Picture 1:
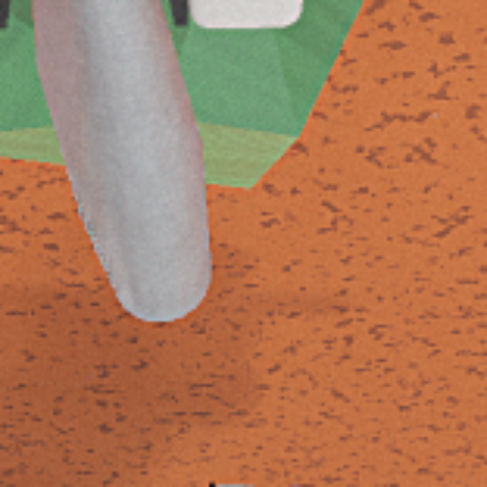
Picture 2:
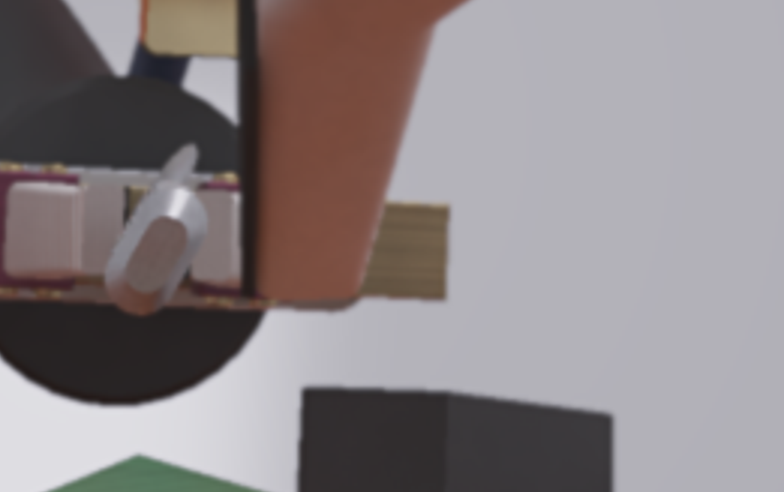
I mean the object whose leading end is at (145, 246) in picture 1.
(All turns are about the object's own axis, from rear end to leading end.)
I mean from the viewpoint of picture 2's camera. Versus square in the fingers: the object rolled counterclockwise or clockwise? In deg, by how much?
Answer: Clockwise, 27 deg

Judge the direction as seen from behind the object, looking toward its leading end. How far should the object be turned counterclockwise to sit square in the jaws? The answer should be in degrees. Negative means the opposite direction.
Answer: -27

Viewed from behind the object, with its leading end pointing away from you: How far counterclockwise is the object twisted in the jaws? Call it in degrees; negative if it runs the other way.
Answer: 27

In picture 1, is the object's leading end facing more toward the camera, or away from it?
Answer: Away
